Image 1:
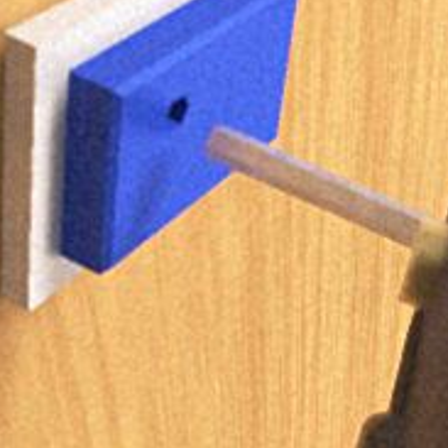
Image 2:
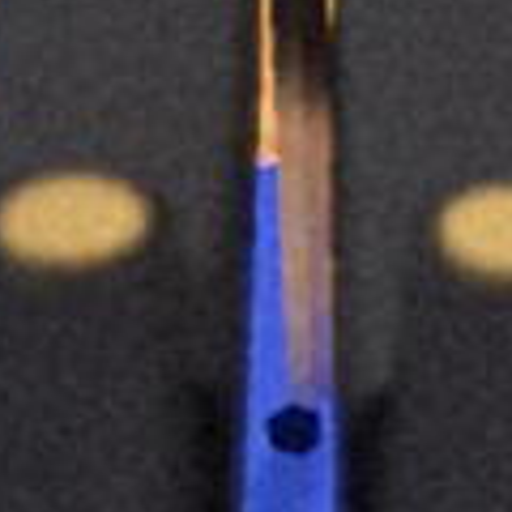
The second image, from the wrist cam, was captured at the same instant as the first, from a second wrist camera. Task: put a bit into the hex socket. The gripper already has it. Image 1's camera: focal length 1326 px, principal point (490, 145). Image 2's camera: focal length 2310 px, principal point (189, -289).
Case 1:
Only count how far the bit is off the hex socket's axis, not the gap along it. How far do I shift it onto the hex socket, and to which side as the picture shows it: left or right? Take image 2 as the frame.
1 mm to the left

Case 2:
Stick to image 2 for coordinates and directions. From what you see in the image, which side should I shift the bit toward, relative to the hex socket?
The left

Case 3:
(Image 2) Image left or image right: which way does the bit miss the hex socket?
Image right

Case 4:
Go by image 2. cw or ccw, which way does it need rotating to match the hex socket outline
ccw

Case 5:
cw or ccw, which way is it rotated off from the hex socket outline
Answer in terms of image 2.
cw

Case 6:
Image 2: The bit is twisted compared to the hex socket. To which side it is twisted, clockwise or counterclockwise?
Clockwise

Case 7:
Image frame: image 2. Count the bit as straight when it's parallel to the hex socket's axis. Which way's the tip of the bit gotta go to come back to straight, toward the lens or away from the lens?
Toward

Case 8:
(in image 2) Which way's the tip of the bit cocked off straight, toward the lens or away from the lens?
Away
